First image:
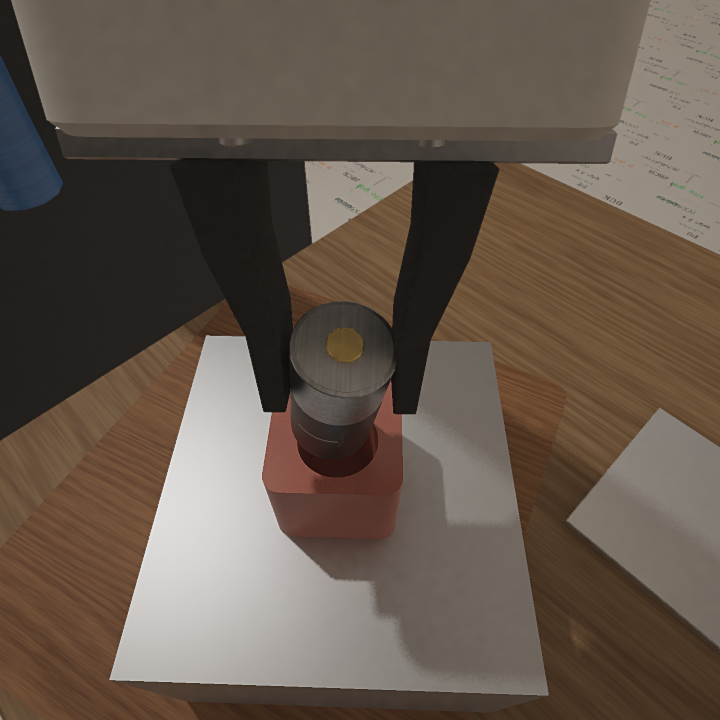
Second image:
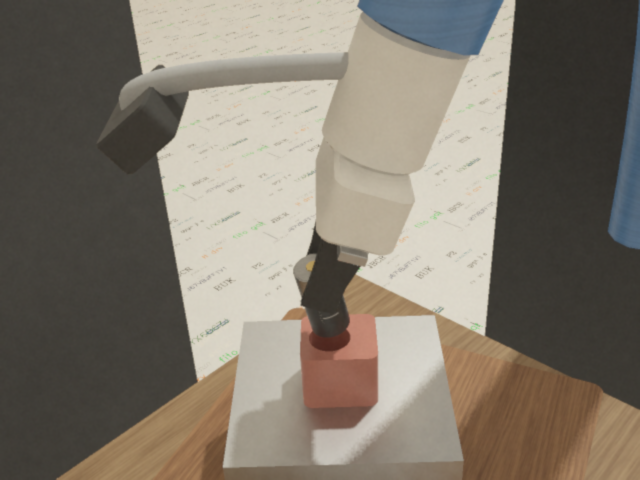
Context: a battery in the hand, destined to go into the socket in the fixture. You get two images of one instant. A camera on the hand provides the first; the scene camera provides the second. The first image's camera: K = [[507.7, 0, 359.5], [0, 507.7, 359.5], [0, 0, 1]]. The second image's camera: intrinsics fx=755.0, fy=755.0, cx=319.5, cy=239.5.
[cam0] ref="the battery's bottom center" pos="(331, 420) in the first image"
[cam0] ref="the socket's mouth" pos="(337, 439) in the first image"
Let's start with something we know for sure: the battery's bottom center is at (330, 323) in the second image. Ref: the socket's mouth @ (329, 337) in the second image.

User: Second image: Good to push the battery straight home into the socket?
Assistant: No. Tilt the battery's top 10° right and 7° to the far side, pivoting on its bottom. Shift the battery 1 mm left and 2 mm to the near side. Then push it straight in.
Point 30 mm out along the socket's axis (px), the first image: (334, 389)
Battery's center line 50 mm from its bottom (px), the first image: (344, 346)
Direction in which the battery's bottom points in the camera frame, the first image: [-0.11, 0.45, 0.88]
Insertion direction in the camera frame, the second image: [0.05, 0.84, 0.54]
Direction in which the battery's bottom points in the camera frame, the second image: [0.22, 0.75, 0.62]
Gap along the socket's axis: 11 mm
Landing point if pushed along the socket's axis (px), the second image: (331, 335)
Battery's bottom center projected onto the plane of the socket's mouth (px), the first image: (332, 436)
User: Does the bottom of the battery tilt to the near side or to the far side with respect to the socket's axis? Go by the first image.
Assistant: Far side
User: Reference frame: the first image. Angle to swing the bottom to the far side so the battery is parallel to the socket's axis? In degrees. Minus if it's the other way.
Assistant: -11
